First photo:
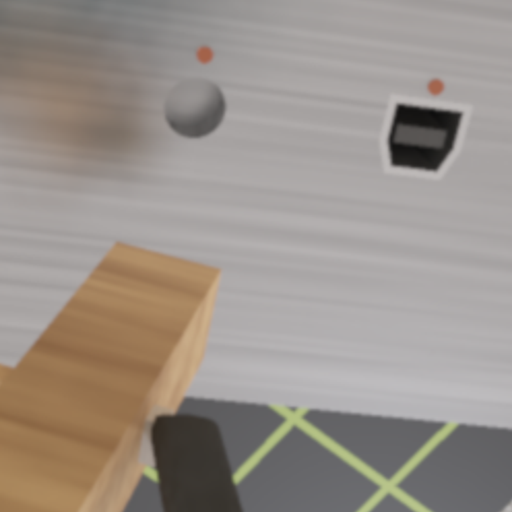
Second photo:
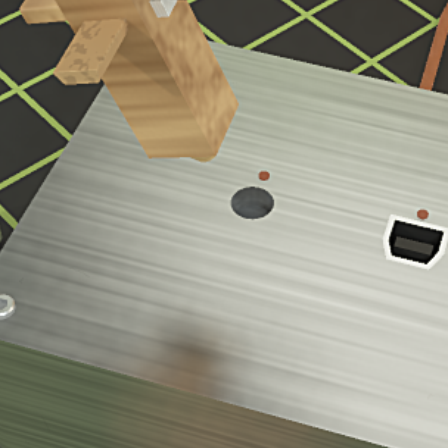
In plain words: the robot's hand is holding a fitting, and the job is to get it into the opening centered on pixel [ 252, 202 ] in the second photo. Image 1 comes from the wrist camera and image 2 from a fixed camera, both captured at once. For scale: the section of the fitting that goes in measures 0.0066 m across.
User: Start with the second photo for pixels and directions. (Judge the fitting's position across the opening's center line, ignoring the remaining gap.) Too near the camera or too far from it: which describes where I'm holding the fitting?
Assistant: Too near the camera.

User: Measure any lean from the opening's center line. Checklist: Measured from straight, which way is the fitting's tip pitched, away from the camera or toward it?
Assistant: The tip is pitched 4° toward the camera.

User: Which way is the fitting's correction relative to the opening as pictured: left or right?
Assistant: Right

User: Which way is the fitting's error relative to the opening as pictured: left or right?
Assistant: Left

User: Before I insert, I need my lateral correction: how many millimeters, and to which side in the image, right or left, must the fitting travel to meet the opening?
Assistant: 7.3 mm, right

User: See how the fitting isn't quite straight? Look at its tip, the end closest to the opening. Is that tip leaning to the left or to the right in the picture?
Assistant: Right

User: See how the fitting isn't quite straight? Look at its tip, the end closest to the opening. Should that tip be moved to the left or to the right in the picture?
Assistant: Left
